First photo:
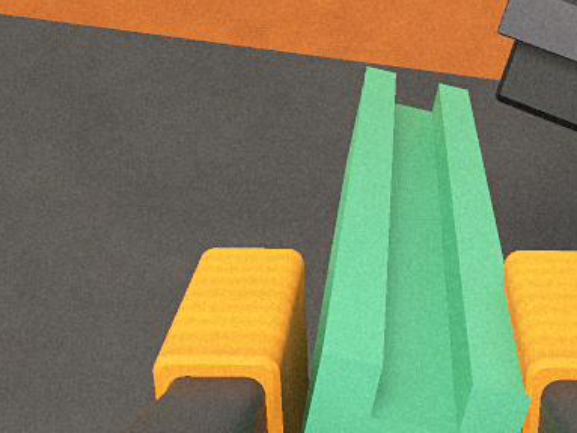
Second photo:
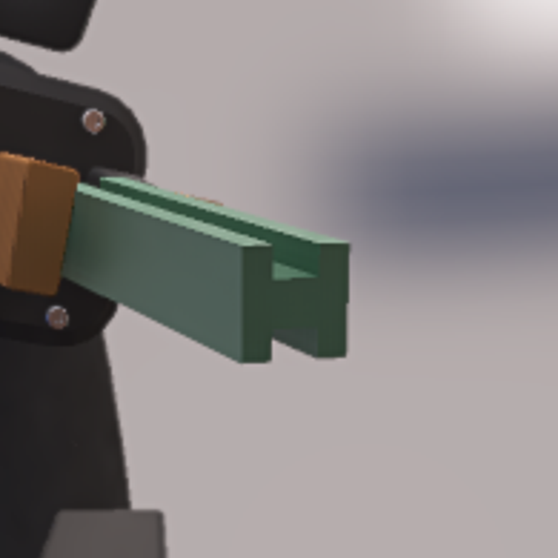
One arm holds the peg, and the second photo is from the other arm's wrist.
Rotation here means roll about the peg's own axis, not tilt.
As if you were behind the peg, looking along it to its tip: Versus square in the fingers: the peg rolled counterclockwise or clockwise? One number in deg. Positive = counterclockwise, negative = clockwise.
-13

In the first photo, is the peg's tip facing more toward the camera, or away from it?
Away

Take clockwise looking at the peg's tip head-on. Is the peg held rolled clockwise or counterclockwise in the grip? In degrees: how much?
13° counterclockwise

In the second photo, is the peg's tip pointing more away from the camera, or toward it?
Toward
